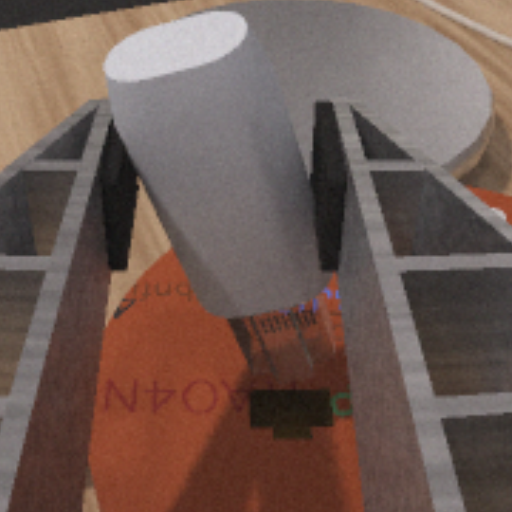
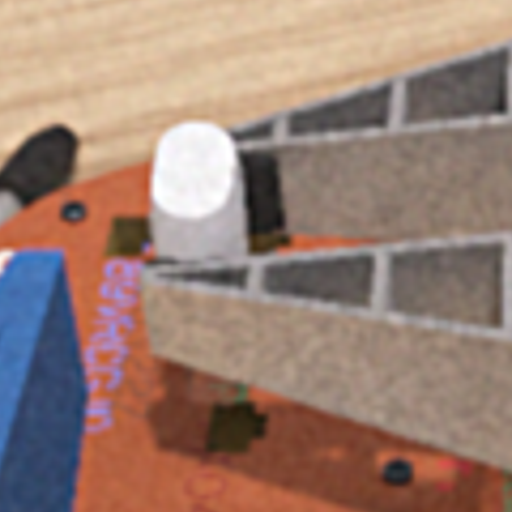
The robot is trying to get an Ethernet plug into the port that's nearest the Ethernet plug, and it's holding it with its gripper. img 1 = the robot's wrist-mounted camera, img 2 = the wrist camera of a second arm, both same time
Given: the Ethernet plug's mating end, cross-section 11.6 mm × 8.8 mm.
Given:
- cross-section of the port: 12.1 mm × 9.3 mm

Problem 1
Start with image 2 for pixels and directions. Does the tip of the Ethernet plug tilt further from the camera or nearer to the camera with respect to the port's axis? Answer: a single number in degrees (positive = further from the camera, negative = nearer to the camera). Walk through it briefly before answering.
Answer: Tip at x=215, y=371
50 mm back along its center line: x=193, y=173
If it were straight, that would be at x=180, y=98
The difference has a component of 62.5 px nearer to the camera
At about 4.31 px/mm, that's 62.5 / 4.31 = 14.5 mm
Its back end leans asin(14.5 / 50) = 17° that way, so its tip points further from the camera
Final answer: 17
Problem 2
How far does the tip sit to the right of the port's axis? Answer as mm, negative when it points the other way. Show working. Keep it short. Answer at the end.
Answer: Tip at x=215, y=371, port at x=230, y=426
Gap along the axis ≈ 11.6 mm
Pushed straight in, it lands at x=222, y=426
Its miss has a component of 8.2 px to the left
Scale that way ≈ 6.4 px/mm
Offset = 8.2 / 6.4 = 1.3 mm
Final answer: -1.3
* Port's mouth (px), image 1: x=290, y=408
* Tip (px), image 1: x=293, y=349
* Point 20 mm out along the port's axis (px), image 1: x=298, y=314
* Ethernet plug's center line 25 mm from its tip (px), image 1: x=244, y=225
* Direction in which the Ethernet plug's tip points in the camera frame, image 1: [0.28, 0.79, 0.55]
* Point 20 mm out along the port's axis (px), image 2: x=218, y=329
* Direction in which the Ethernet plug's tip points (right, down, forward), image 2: [-0.01, 0.52, 0.86]
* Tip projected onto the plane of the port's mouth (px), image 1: x=289, y=401
